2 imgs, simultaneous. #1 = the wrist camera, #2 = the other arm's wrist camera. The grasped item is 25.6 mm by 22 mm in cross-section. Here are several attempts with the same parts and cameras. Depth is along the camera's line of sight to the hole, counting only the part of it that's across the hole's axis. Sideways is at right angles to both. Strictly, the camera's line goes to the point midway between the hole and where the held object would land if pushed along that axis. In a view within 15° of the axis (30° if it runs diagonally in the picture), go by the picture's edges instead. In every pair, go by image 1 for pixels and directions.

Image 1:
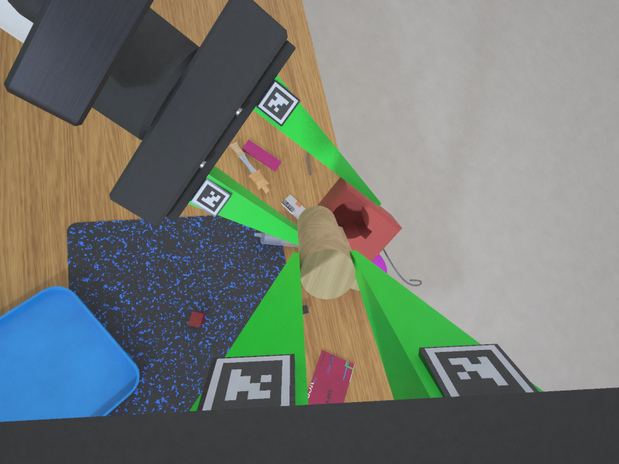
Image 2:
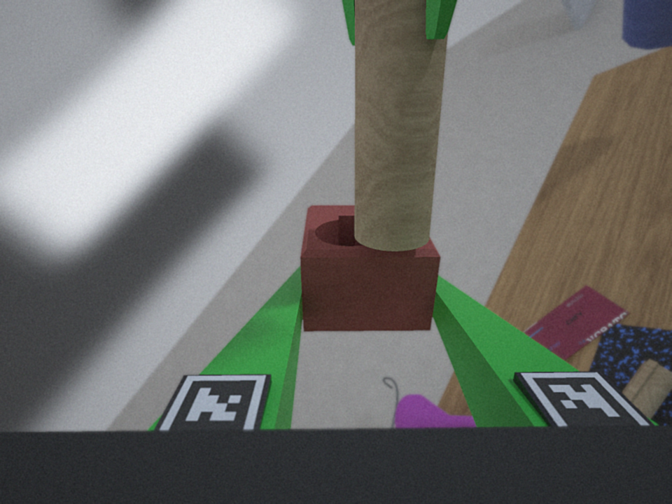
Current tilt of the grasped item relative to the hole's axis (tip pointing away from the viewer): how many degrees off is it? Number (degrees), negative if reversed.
-1
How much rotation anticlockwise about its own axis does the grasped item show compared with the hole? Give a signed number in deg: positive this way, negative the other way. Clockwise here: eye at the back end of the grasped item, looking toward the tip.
19
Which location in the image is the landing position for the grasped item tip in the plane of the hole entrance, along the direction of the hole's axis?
[316, 221]

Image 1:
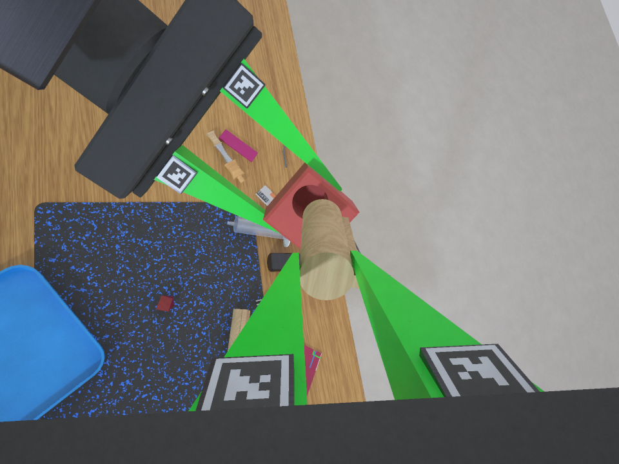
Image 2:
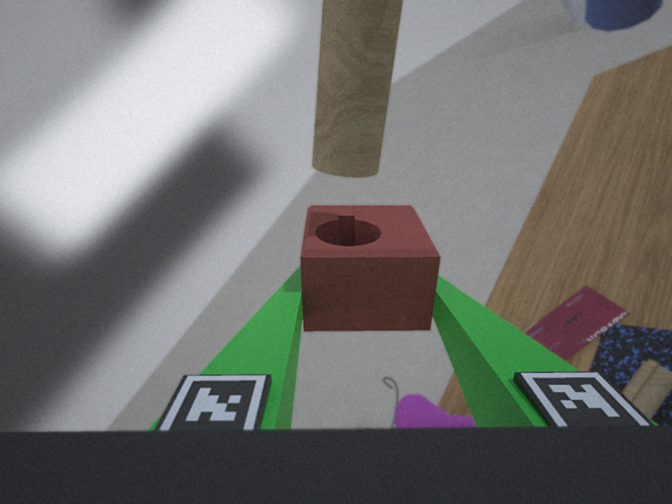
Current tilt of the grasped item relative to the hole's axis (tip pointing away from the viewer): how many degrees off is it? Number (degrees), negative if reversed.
-3
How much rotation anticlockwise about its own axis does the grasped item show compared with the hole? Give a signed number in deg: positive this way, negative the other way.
30
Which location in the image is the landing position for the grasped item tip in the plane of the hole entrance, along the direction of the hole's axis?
[319, 208]

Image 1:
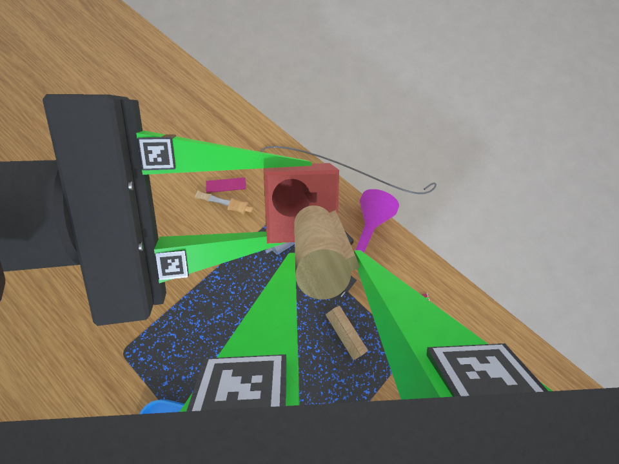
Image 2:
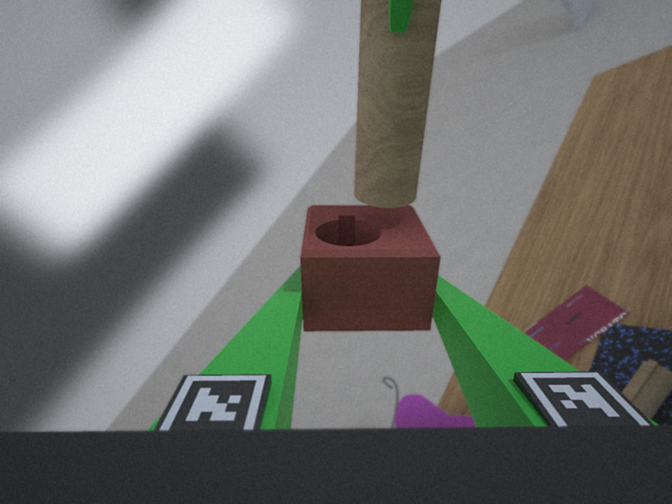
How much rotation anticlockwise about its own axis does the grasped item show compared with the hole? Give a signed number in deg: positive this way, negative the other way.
22
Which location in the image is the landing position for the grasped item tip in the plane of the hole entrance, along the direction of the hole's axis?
[311, 219]
